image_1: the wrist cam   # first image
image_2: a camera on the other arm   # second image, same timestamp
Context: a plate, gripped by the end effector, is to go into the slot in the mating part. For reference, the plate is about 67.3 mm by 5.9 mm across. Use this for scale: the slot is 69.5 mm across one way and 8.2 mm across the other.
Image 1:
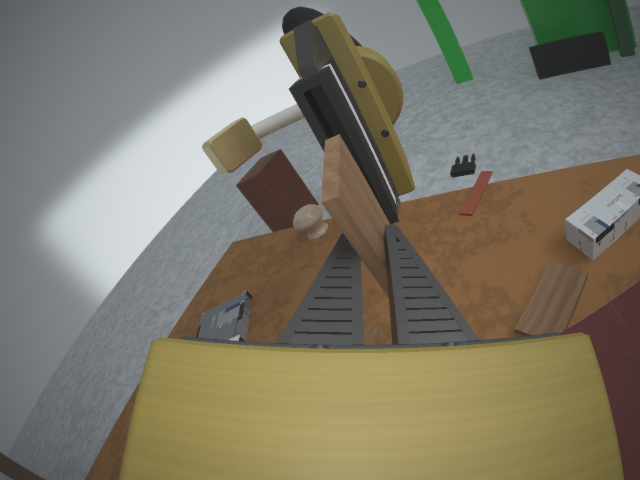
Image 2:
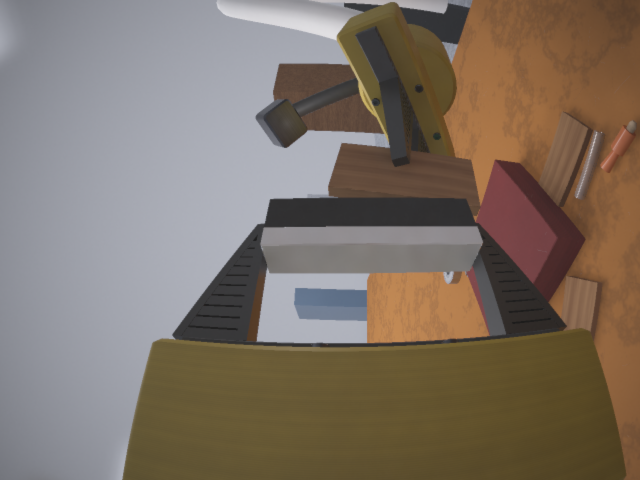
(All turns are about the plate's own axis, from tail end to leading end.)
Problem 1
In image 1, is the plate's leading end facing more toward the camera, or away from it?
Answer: Away
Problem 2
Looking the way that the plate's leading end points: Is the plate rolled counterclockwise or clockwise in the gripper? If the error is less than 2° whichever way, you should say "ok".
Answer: Counterclockwise
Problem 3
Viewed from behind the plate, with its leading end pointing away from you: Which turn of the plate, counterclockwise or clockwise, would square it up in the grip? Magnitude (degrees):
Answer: 27° clockwise
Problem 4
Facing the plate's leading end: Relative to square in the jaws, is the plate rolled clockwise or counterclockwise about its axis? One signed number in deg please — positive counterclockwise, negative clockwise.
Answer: -27
